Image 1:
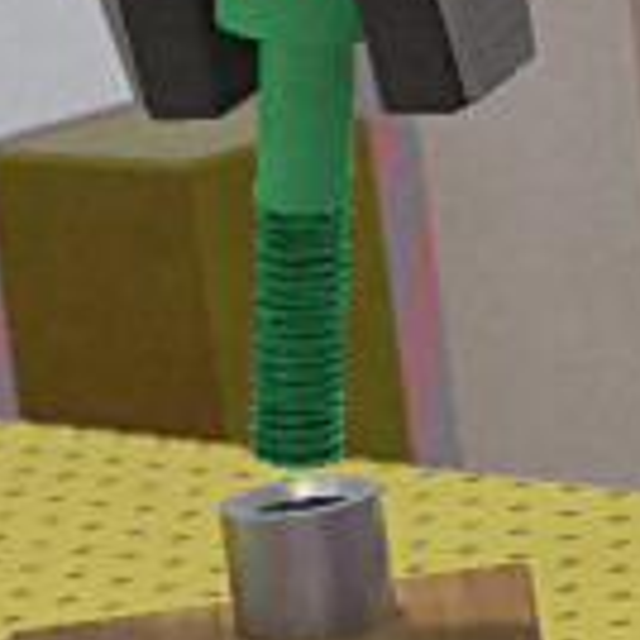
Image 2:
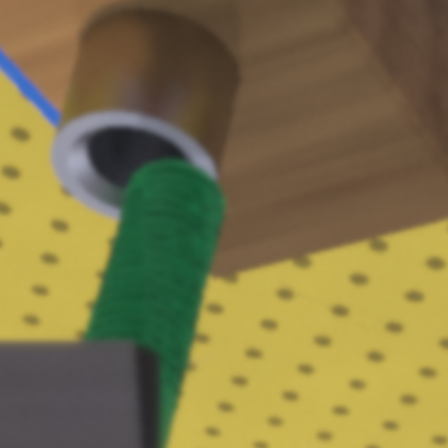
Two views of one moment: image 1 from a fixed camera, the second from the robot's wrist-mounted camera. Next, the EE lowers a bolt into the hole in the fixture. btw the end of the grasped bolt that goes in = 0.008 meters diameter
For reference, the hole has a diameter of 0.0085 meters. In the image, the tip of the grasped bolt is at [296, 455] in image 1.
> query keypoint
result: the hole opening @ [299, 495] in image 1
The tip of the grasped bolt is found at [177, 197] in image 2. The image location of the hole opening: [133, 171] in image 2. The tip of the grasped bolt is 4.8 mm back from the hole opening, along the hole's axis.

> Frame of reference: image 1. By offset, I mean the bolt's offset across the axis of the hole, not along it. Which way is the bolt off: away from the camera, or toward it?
toward

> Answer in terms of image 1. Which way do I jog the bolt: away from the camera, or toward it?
away

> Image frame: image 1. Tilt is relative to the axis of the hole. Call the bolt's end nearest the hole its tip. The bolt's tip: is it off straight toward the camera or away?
Away, by 7°.

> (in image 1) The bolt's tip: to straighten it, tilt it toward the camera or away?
Toward, by 7°.

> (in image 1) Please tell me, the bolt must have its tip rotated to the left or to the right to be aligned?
To the right.
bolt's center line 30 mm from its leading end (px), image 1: [306, 106]
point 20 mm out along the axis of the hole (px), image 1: [266, 263]
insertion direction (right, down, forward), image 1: [0.13, 0.98, 0.17]
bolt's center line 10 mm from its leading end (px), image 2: [154, 283]
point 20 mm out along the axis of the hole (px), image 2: [83, 374]
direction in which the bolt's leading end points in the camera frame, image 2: [0.15, -0.77, 0.62]
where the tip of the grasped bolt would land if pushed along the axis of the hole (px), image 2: [188, 150]
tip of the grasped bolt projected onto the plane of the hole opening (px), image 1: [303, 511]

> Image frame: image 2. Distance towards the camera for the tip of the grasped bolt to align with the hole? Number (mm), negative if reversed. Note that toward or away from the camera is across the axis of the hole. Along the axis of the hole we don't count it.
-4.2

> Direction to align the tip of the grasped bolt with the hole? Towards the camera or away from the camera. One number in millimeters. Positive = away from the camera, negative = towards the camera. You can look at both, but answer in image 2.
4.2
